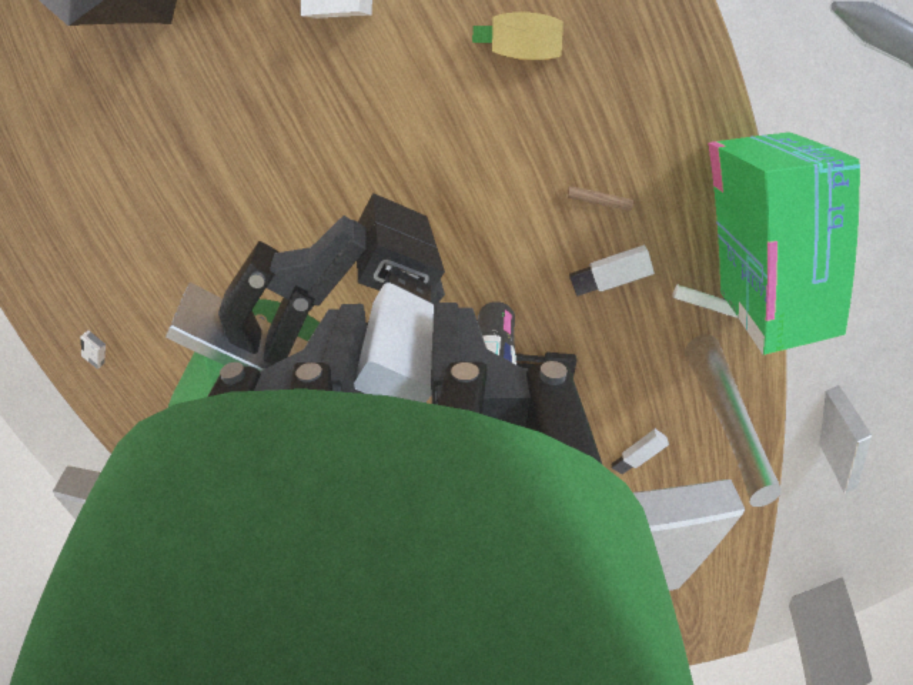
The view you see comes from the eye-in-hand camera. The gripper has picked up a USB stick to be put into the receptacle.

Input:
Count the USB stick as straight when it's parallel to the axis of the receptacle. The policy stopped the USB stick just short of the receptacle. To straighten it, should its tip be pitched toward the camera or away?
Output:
Its tip should be pitched toward the camera.
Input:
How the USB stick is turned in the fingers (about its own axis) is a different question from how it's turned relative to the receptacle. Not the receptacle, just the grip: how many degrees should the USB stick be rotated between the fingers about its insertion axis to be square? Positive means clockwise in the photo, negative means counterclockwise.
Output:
-31°
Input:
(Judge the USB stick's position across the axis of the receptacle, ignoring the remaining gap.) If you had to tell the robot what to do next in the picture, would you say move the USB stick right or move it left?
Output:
I'd say move it left.
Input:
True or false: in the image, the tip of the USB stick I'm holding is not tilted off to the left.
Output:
True
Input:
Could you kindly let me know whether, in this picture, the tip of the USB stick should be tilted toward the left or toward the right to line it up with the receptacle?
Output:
The tip should be tilted toward the left.
